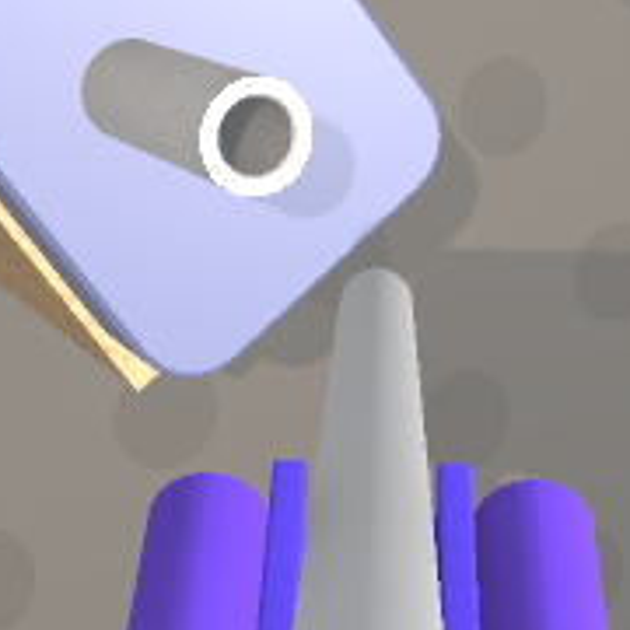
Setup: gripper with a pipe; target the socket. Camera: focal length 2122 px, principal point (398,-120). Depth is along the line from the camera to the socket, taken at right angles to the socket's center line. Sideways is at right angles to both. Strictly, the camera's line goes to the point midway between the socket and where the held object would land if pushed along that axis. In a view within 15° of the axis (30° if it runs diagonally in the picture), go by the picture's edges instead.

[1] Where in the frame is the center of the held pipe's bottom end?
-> (376,304)
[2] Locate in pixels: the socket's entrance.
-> (257,136)
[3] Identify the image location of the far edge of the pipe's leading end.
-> (408,320)
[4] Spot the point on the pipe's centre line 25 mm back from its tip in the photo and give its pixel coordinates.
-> (374,347)
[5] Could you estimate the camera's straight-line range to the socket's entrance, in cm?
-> 20.9 cm
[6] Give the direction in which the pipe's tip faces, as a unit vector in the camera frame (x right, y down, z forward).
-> [-0.01, 0.06, 1.00]
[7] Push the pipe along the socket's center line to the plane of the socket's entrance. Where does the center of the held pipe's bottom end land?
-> (337,285)
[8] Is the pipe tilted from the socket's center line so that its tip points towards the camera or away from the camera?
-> Away
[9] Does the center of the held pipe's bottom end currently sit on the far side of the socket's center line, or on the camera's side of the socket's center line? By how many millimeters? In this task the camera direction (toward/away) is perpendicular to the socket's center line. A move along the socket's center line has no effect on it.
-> 14.3 mm to the far side
